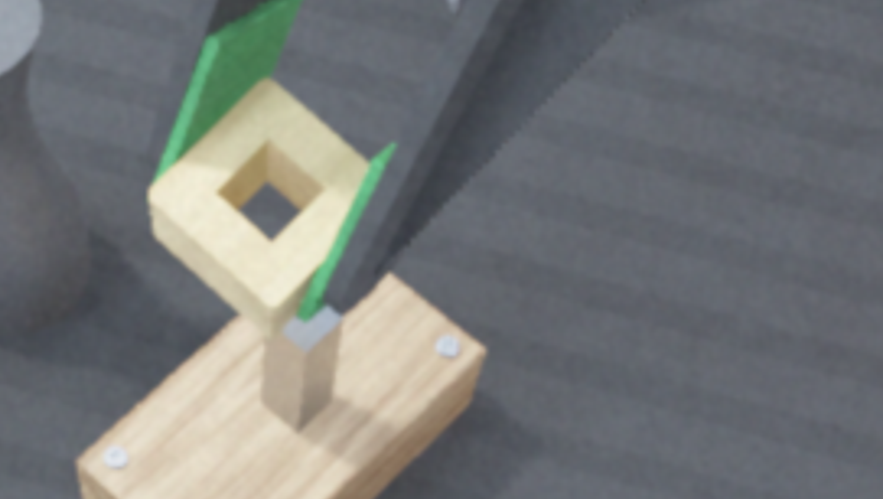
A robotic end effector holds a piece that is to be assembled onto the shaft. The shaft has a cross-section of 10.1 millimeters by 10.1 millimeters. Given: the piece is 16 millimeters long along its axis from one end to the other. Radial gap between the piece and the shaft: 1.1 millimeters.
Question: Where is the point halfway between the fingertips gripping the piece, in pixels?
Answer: (266, 232)
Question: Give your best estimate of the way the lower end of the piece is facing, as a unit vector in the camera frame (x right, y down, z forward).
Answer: [0.04, 0.20, 0.98]
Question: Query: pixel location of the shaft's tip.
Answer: (304, 317)
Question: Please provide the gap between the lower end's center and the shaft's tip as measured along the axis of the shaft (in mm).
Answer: 26.0
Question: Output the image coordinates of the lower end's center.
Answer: (268, 229)
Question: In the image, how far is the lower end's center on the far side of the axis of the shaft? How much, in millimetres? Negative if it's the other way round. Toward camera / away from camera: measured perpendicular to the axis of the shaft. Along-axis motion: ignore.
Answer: 0.8
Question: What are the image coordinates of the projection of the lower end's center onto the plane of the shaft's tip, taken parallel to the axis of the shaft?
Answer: (264, 311)
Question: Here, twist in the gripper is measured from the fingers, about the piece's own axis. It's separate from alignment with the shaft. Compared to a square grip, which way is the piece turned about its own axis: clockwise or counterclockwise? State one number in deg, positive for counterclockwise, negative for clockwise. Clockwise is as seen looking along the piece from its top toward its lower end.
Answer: -4
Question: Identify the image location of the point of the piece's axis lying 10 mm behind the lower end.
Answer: (269, 205)
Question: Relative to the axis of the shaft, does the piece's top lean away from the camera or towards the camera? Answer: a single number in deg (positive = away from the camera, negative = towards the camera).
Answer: -12
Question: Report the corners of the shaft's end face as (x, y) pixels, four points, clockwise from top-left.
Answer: (264, 318), (303, 284), (344, 317), (305, 352)
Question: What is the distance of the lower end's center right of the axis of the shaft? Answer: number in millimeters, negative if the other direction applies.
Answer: -7.3
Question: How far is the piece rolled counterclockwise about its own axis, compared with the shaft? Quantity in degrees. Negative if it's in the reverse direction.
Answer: 0
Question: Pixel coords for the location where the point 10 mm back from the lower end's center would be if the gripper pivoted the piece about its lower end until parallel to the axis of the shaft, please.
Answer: (270, 193)
